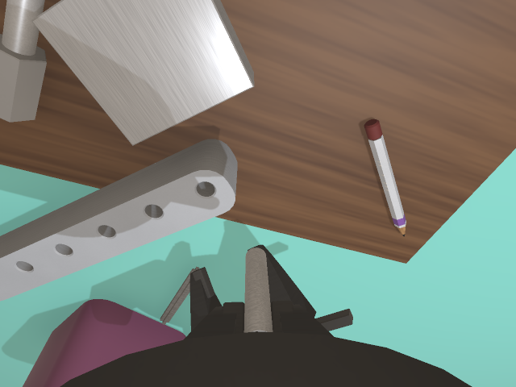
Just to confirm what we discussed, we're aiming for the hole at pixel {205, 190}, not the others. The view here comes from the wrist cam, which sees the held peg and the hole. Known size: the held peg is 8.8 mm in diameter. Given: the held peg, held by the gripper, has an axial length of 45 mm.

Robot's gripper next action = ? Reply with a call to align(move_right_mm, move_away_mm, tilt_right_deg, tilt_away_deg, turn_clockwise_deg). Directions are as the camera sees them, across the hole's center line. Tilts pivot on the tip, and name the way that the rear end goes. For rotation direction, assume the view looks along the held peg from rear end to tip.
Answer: align(-26.6, -1.2, 1, 15, 0)
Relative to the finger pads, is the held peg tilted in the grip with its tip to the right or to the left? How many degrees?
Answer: Left, 1 degree
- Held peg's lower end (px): [255, 256]
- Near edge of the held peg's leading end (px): [257, 247]
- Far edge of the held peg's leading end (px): [254, 265]
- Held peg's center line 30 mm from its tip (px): [257, 306]
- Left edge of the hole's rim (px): [196, 189]
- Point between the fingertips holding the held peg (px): [257, 310]
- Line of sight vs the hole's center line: 37 degrees
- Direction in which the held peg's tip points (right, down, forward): [-0.03, -0.37, 0.93]
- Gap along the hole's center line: 0.0428 m
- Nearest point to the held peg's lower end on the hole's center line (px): [193, 250]
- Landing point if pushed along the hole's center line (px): [254, 196]
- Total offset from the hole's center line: 0.0266 m
